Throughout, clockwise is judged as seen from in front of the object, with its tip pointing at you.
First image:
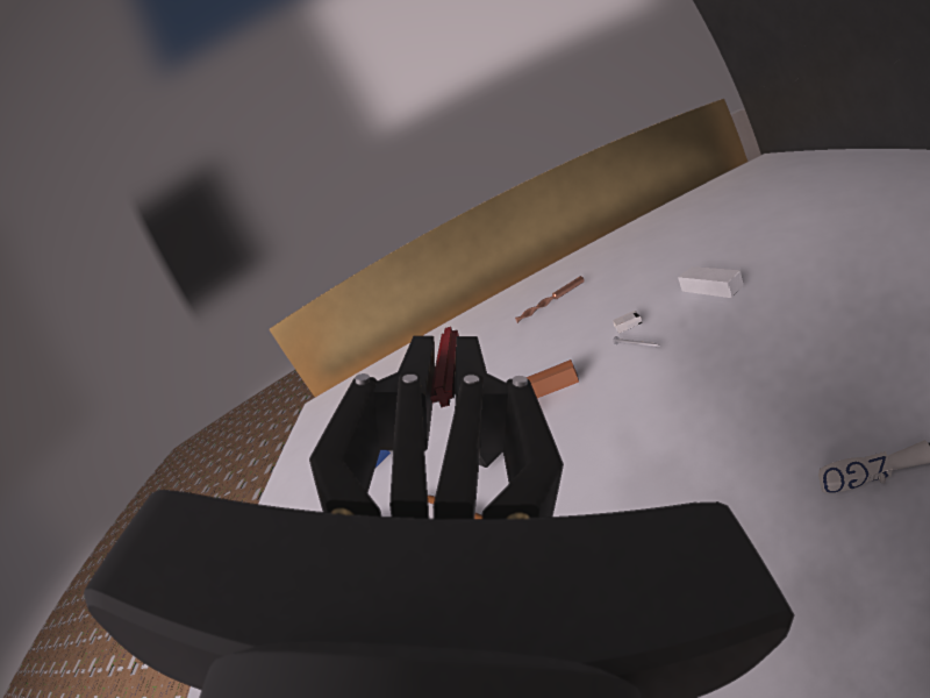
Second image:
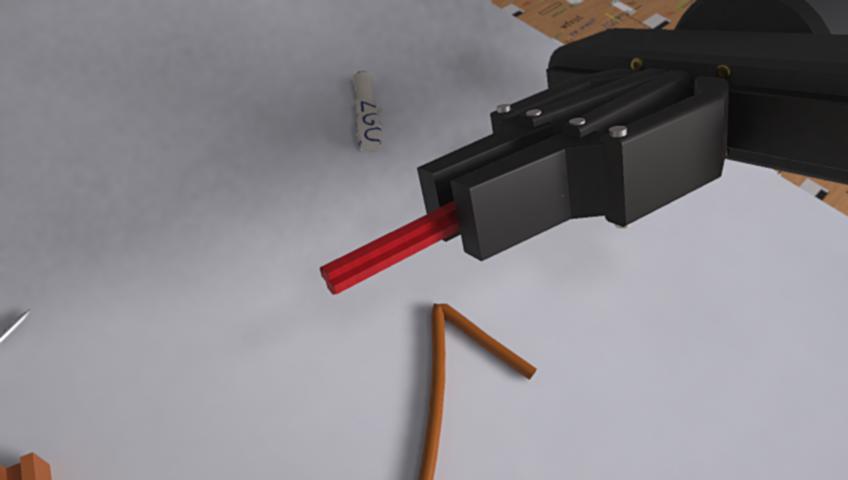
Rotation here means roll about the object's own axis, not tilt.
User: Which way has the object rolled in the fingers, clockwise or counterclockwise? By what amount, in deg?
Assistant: clockwise, 17 deg

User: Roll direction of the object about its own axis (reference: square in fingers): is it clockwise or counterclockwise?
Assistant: clockwise

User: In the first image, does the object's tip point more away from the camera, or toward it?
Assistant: away
